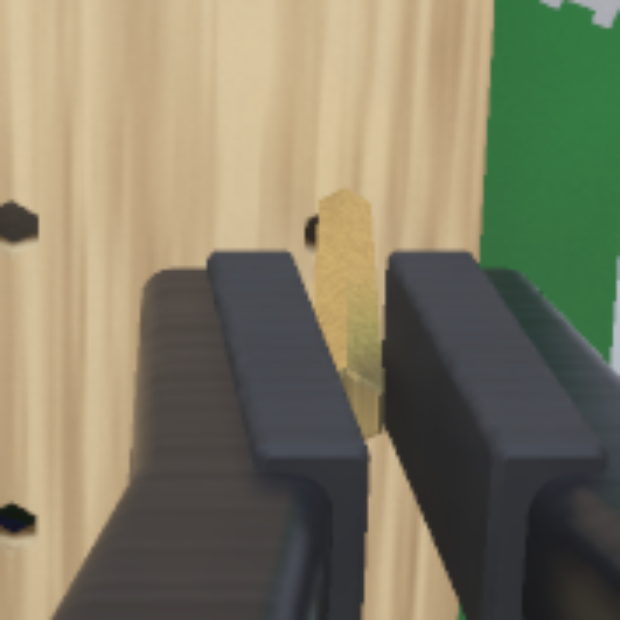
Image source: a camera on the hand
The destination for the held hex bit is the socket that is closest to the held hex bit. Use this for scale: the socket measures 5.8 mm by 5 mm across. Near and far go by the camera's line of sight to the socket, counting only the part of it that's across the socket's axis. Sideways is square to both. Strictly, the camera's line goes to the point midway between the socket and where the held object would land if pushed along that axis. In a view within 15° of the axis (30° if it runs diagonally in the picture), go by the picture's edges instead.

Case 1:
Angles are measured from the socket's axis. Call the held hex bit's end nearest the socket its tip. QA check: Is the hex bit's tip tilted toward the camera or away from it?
The tip is tilted 7° away from the camera.

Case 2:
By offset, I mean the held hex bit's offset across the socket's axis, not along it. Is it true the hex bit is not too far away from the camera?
Yes

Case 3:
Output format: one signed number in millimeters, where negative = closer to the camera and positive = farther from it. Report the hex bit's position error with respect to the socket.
-1.7

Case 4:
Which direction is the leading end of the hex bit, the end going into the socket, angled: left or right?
right

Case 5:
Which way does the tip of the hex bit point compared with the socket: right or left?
Right

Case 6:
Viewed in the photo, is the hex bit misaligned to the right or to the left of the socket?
Right

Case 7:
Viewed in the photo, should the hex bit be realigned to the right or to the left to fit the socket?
Left

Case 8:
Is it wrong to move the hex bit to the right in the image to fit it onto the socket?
Yes
